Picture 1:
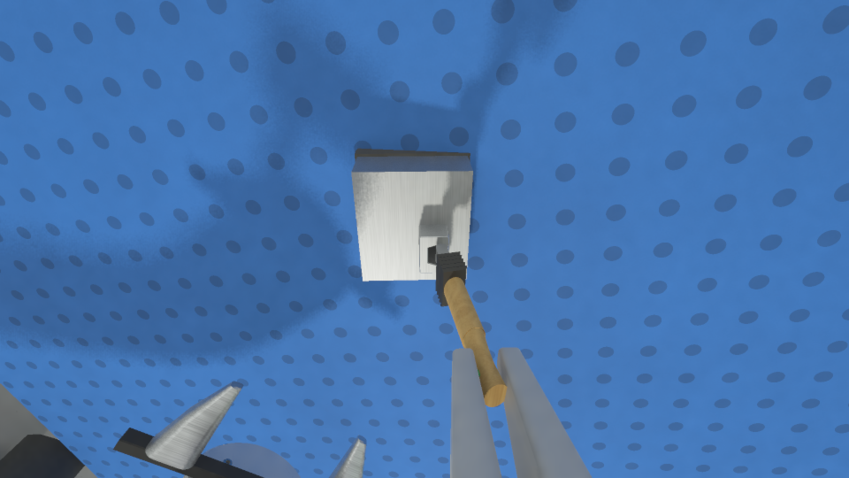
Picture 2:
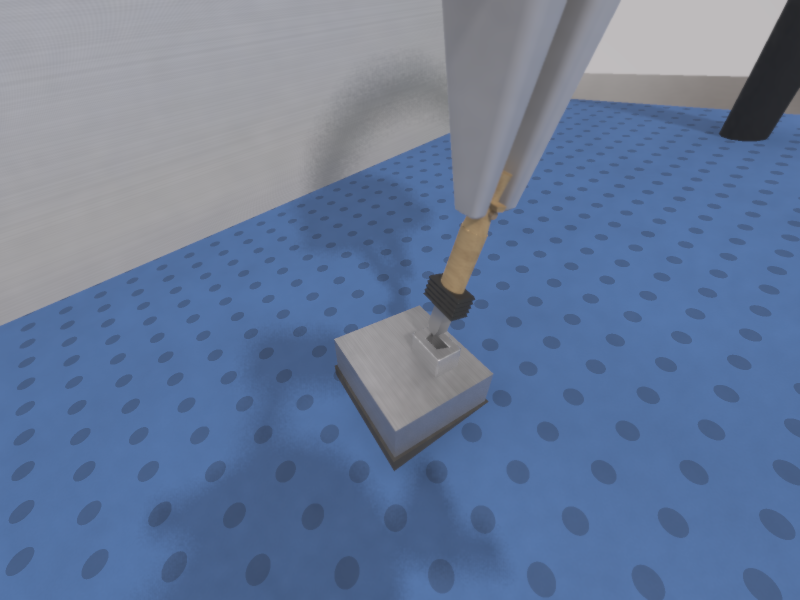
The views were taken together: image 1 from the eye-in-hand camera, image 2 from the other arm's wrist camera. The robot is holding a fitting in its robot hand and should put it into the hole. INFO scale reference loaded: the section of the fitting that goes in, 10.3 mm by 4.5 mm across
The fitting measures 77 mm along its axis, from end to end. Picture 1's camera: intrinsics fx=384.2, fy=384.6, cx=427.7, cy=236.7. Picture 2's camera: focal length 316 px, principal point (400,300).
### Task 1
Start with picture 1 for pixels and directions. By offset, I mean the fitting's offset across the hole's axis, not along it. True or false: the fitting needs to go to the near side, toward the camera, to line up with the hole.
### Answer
False

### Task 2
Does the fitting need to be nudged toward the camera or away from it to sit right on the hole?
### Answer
Away from it

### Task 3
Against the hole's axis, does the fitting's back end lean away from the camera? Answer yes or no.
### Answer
yes

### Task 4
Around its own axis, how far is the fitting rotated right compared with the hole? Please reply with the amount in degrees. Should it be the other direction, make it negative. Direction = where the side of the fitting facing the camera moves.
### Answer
0

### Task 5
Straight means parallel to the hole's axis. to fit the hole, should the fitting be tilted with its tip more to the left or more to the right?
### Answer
right

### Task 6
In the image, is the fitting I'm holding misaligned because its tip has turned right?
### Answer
No
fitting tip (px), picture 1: (438,247)
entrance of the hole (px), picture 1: (434,255)
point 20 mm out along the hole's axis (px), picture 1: (436,281)
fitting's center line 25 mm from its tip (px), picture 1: (452,283)
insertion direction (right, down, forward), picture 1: [-0.03, -0.50, 0.86]
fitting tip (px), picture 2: (433,332)
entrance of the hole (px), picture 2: (436,341)
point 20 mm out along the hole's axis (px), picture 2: (440,308)
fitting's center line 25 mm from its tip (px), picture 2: (450,291)
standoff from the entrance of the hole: 0.5 mm
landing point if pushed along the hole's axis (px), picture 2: (433,333)
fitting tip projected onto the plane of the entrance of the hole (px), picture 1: (438,247)

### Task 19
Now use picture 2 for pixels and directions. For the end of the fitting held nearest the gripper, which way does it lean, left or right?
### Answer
right

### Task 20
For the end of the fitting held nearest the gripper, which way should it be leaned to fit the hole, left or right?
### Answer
left
